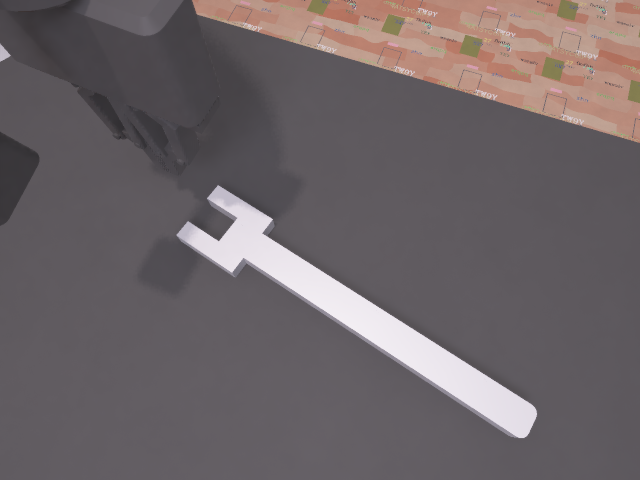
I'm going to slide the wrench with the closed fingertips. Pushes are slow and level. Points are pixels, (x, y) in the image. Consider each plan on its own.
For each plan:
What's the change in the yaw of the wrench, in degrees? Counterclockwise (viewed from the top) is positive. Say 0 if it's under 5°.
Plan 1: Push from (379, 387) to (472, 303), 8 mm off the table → 25
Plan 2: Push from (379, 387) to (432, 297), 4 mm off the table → 25
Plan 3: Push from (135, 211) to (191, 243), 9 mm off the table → 0
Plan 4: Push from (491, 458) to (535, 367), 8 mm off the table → 16
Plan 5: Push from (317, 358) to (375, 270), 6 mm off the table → 17
